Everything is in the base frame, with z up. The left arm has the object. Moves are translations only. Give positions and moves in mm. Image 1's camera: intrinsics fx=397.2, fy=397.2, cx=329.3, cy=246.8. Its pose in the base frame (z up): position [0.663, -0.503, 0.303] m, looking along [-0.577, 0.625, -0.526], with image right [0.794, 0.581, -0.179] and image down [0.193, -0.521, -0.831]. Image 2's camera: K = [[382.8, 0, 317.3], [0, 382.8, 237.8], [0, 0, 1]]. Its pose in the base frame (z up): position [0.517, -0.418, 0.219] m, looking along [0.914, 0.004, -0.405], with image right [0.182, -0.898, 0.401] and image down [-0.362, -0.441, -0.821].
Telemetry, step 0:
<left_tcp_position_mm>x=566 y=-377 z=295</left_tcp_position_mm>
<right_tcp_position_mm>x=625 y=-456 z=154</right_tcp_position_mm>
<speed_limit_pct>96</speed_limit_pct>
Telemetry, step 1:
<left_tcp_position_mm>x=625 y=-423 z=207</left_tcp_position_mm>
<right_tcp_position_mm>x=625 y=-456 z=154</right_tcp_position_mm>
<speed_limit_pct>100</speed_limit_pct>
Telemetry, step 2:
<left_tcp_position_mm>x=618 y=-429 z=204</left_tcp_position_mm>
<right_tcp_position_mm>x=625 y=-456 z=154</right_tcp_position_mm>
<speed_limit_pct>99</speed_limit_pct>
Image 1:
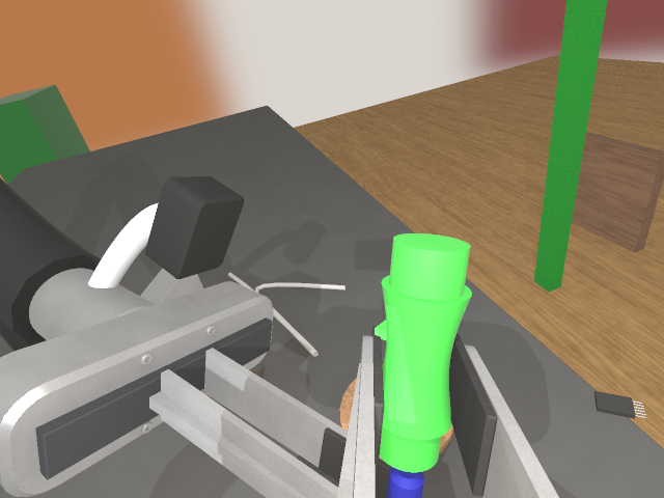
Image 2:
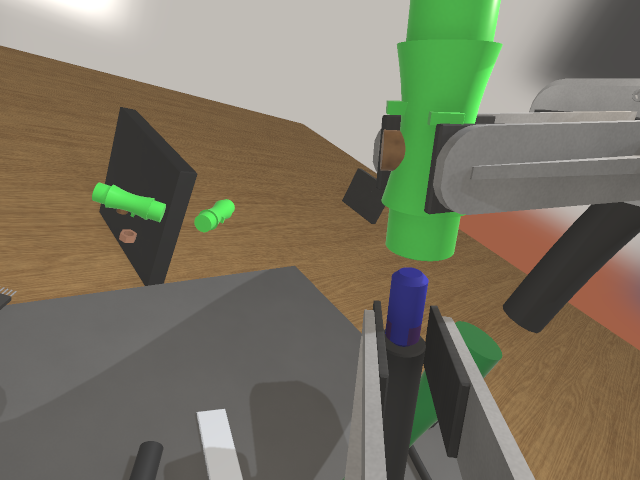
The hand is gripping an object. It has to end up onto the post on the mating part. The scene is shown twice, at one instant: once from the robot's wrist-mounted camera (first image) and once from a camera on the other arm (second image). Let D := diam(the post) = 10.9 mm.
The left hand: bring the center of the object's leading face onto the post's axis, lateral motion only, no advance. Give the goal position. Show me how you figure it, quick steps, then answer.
Now at x=618 y=-429 z=204
Move by x=1 y=1 z=0
x: 618 + 1 = 619
y: -429 + 1 = -428
z: 204 + 0 = 204
Answer: x=619 y=-428 z=204
